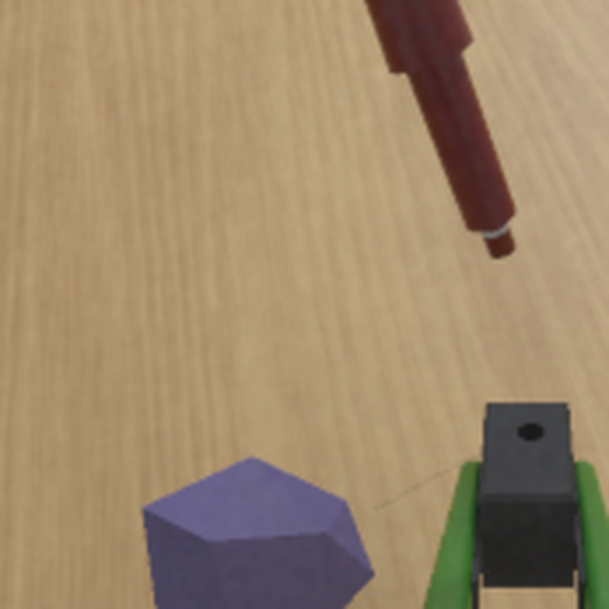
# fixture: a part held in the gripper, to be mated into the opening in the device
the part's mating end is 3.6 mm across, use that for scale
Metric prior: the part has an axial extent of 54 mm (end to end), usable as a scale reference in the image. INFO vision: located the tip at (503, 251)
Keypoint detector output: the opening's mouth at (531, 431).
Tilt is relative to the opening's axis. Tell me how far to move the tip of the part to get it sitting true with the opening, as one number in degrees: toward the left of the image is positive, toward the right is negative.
17°
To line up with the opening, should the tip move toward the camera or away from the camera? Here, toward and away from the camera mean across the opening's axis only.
Away
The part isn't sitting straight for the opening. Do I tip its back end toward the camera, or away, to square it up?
Away
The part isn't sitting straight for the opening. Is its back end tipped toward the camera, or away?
Toward
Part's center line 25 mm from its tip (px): (430, 53)
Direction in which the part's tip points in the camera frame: [0.31, 0.77, 0.56]
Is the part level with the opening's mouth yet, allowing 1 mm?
No
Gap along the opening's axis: 30.0 mm
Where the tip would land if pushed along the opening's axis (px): (507, 439)
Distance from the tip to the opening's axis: 3.8 mm
